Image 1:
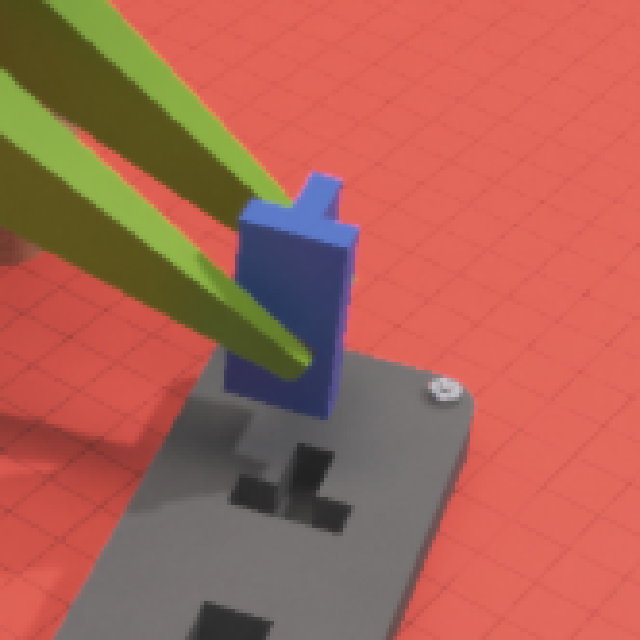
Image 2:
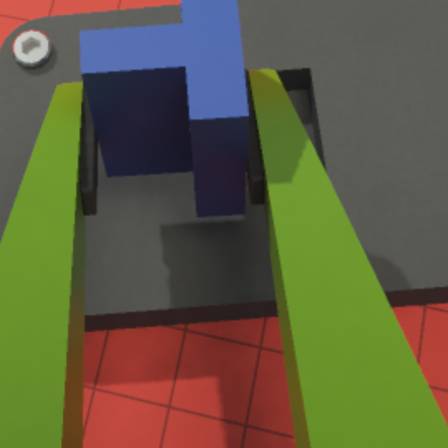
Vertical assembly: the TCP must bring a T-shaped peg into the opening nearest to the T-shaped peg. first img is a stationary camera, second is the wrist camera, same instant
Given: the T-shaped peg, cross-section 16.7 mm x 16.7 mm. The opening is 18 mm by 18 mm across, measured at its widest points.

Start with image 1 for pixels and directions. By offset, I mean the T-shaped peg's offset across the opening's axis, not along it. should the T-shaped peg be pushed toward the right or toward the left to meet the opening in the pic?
toward the right
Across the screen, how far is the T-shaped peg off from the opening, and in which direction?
3 mm to the left
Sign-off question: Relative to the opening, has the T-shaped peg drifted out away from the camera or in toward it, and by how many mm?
Out away from the camera, 12 mm
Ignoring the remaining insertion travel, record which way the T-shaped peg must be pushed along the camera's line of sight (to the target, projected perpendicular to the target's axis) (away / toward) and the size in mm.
Toward, 12 mm
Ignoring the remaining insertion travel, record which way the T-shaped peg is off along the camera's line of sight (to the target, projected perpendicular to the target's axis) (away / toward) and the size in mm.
Away, 12 mm
